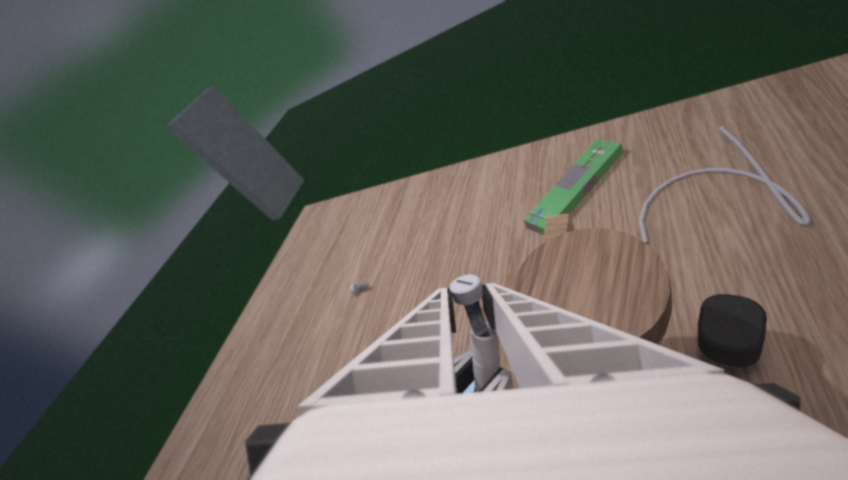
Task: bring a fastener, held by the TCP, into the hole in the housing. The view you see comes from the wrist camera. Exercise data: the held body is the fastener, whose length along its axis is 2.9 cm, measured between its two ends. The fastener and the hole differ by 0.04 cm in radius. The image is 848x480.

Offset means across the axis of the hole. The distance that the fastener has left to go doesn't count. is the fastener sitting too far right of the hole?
no
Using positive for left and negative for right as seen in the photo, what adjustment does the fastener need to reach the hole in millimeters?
-2.0 mm
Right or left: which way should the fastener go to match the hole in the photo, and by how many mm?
Right, 2.0 mm
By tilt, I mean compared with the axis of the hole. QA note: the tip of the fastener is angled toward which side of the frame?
Right
